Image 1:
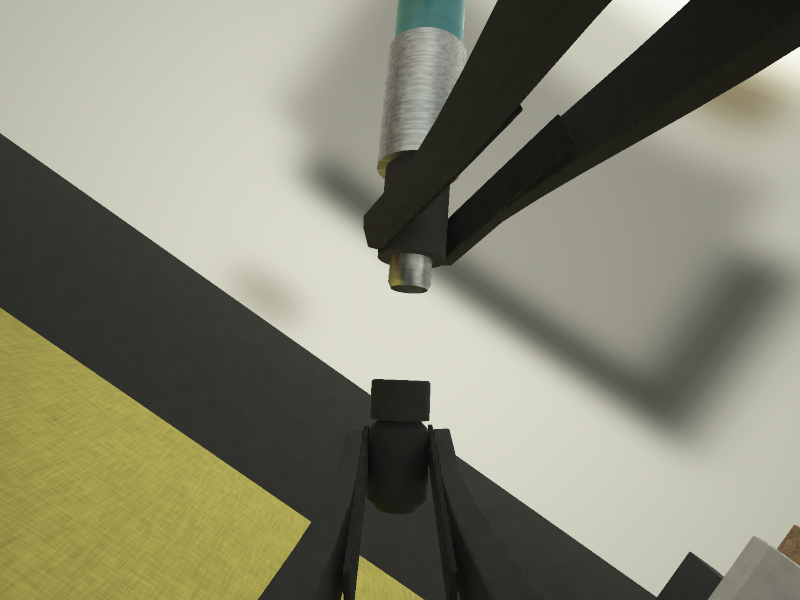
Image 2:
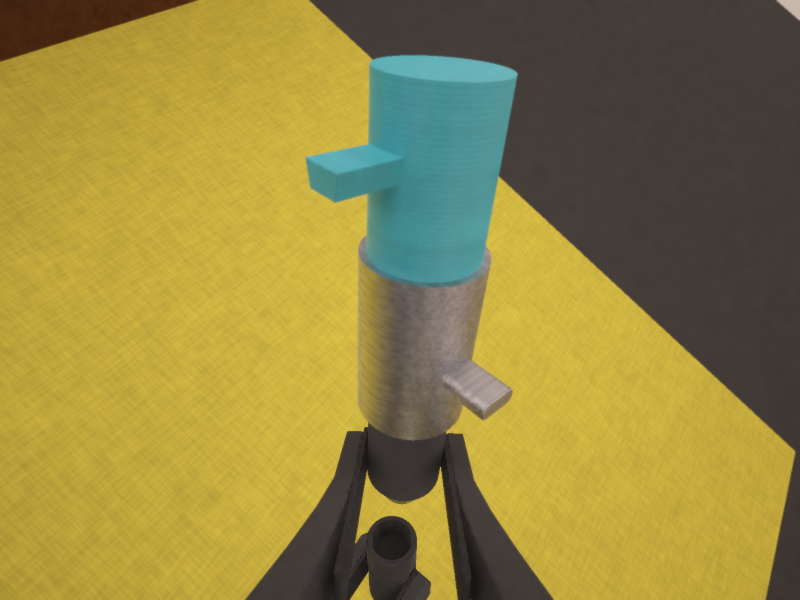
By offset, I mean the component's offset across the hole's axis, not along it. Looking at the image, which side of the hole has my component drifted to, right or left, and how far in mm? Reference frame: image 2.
Right, 2.1 mm
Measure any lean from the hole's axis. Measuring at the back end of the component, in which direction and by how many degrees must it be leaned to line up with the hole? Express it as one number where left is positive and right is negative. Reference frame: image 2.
+2.9°
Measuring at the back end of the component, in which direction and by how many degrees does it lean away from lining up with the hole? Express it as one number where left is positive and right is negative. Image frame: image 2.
-2.9°
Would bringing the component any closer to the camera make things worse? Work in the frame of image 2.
No
